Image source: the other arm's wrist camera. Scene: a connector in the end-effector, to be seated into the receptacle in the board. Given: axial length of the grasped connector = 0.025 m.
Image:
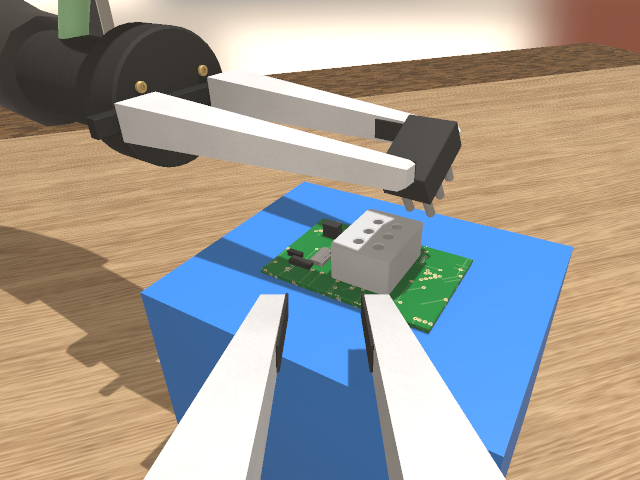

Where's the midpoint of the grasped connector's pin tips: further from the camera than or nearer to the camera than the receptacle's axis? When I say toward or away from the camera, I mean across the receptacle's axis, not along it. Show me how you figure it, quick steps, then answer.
Lower end at (429, 193), receptacle at (378, 233)
Gap along the axis ≈ 14.4 mm
Pushed straight in, it lands at (426, 227)
Its miss has a component of 8.3 px further from the camera
Scale that way ≈ 1.37 px/mm
Offset = 8.3 / 1.37 = 6.1 mm
Answer: further
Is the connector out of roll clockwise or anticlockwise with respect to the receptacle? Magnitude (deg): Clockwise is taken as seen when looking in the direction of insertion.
clockwise, 4°
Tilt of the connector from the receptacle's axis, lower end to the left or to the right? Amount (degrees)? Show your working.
Lower end at (429, 193)
20 mm back along its center line: (419, 156)
If it were straight, that would be at (434, 139)
The difference has a component of 15.2 px to the left
At about 3.08 px/mm, that's 15.2 / 3.08 = 4.9 mm
Its tail end leans asin(4.9 / 20) = 14° that way, so its lower end points to the right
Answer: right, 14°
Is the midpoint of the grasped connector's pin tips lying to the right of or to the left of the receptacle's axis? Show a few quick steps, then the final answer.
Lower end at (429, 193), receptacle at (378, 233)
Gap along the axis ≈ 14.4 mm
Pushed straight in, it lands at (426, 227)
Its miss has a component of 47.7 px to the right
Scale that way ≈ 2.73 px/mm
Offset = 47.7 / 2.73 = 17.5 mm
Answer: right
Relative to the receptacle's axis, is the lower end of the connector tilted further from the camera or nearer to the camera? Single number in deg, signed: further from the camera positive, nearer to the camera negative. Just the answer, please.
27
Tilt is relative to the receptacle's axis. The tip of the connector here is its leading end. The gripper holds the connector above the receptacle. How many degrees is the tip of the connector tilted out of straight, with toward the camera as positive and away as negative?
-27°
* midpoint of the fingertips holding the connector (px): (435, 157)
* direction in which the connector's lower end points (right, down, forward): [0.34, 0.52, 0.78]
